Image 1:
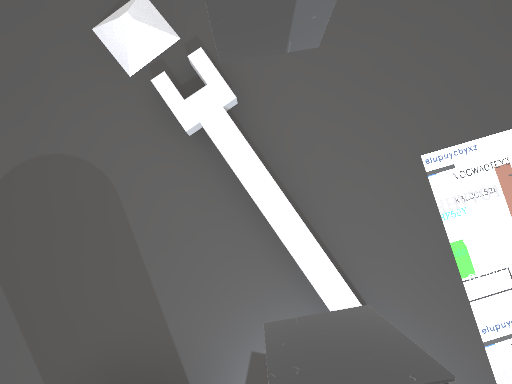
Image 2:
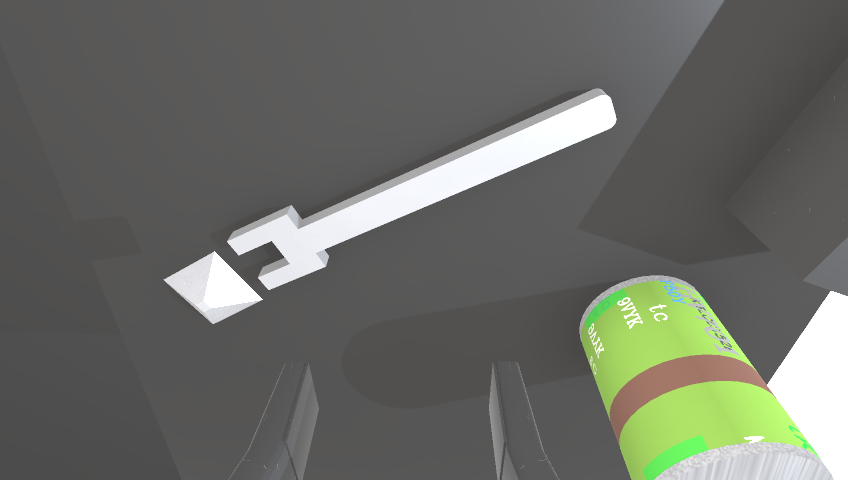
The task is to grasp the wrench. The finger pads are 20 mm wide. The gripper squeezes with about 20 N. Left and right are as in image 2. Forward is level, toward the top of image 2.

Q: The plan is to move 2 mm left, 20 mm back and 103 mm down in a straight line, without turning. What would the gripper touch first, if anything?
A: Nothing
